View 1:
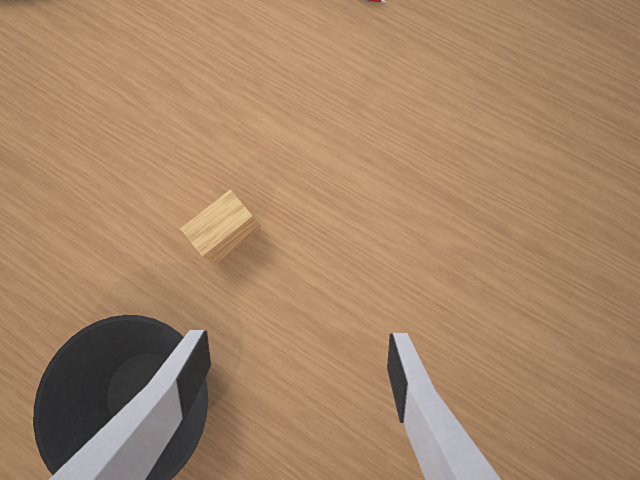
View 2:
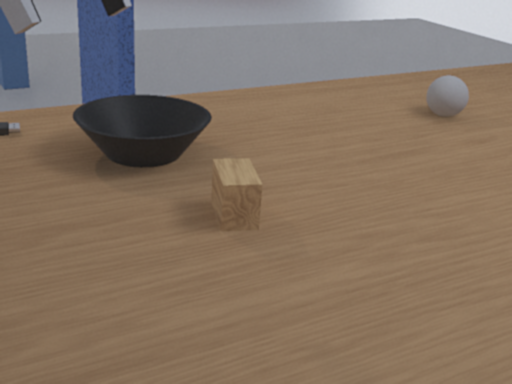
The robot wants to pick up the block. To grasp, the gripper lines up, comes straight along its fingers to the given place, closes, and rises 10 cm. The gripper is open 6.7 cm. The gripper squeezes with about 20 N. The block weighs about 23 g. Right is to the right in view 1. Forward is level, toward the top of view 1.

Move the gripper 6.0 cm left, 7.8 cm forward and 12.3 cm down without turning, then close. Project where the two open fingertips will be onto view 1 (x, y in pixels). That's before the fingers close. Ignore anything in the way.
[190, 222] and [276, 223]

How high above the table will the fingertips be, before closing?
0.9 cm

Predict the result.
It's held firmly, and lifts cleanly.
